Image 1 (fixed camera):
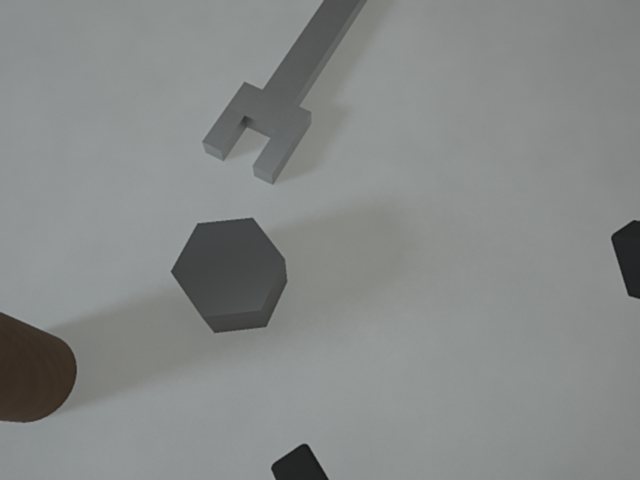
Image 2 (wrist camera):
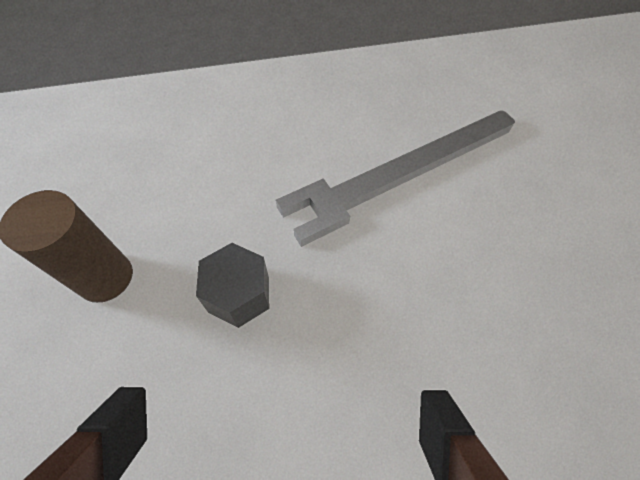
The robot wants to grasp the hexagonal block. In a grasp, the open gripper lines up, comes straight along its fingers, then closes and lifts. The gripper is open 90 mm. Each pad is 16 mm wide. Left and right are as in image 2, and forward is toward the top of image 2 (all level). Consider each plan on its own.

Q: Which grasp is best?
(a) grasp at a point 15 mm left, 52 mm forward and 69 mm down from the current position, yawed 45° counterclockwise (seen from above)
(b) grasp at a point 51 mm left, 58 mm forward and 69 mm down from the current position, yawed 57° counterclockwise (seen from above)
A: (b)

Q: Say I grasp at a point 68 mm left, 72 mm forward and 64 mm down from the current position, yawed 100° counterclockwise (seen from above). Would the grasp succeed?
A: No

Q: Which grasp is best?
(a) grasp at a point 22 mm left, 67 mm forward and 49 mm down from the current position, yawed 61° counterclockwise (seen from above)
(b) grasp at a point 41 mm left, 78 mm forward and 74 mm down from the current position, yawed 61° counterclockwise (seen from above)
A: (b)

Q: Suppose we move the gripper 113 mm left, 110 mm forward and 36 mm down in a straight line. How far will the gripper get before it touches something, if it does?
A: About 96 mm

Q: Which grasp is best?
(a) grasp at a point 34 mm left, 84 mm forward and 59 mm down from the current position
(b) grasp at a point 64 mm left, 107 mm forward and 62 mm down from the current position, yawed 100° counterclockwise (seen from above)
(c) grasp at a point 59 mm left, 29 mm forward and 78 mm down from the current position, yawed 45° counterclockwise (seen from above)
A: (a)

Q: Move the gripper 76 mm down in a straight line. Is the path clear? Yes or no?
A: Yes

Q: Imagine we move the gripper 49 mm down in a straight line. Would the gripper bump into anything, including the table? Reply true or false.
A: false

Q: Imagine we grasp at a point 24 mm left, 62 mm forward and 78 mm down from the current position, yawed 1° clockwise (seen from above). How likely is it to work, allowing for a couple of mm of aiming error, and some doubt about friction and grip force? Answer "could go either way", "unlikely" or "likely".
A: could go either way

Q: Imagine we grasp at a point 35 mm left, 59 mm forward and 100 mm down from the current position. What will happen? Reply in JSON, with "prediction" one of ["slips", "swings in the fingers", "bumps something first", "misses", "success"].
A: {"prediction": "bumps something first"}

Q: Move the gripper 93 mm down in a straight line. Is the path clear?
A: No.
